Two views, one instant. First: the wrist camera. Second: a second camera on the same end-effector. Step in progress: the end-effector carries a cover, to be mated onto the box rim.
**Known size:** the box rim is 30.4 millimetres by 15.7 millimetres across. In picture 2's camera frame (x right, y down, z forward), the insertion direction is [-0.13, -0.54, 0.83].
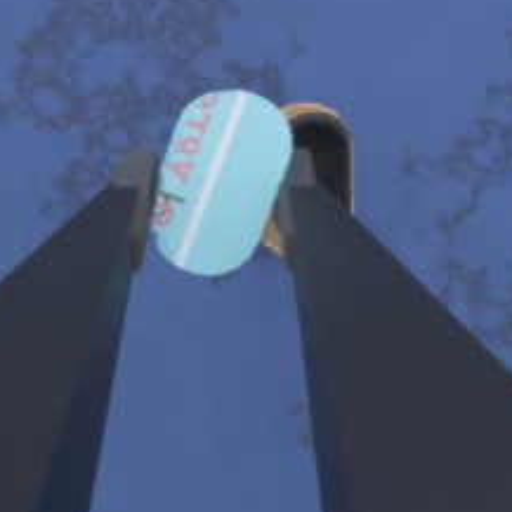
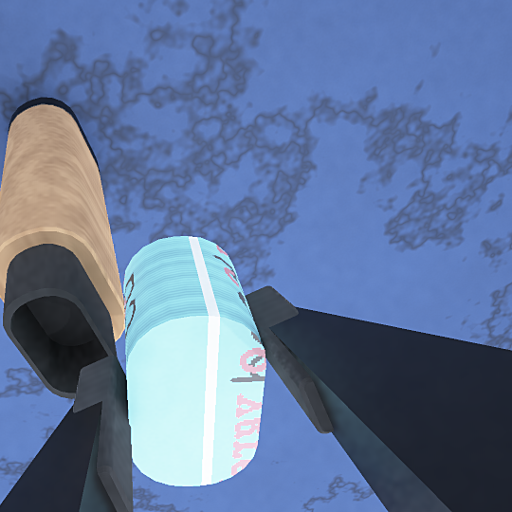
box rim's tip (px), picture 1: x=316, y=180
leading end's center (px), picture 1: x=210, y=172
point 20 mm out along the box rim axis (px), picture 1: x=333, y=179
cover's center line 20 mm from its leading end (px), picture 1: x=220, y=181
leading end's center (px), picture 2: x=178, y=317
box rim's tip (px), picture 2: x=63, y=347
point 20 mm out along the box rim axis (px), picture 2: x=67, y=431
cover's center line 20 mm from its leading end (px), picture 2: x=192, y=391
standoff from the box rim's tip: 2.0 mm
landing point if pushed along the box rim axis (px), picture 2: x=176, y=310
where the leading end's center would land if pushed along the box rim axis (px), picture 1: x=209, y=172

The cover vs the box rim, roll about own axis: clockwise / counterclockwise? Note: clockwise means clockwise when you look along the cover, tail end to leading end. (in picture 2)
clockwise

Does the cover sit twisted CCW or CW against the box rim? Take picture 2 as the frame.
It sits twisted 20° CW.

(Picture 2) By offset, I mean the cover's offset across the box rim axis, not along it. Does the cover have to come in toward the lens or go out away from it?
out

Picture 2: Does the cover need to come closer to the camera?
No.

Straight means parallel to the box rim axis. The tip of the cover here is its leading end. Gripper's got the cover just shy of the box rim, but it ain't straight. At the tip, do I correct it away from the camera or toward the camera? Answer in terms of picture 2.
Toward

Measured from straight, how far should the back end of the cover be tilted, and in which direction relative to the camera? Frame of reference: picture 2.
5°, away from the camera

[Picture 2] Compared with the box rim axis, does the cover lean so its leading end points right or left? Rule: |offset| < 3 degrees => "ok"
right

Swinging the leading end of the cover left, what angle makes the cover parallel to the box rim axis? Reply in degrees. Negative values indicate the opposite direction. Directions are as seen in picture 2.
+5

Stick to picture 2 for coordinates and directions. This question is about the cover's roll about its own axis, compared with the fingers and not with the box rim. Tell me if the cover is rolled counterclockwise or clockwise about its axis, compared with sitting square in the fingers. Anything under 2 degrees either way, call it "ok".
clockwise
